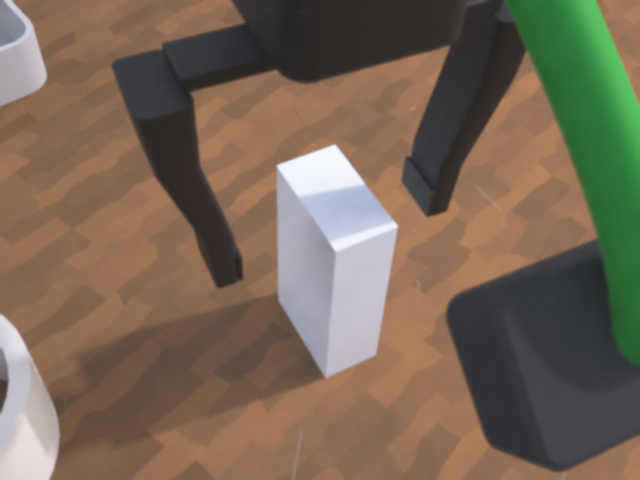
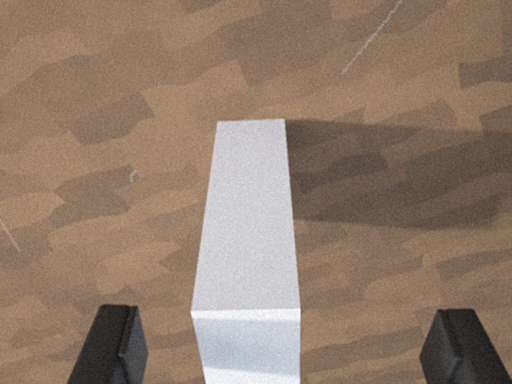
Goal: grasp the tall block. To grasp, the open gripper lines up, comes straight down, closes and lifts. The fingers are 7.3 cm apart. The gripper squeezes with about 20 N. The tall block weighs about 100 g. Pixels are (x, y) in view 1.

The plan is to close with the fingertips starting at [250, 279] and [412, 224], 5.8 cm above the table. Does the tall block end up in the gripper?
Yes.
